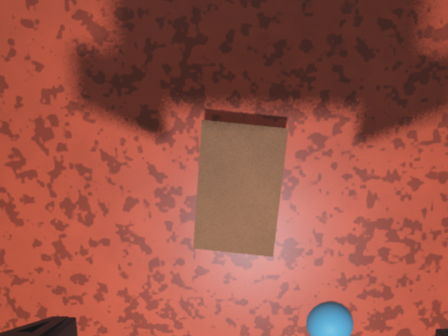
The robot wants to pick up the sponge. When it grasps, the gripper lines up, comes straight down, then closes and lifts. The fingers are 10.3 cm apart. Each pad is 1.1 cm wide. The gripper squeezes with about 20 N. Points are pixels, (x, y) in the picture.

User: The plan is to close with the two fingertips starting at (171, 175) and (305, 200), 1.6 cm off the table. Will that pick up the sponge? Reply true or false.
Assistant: true
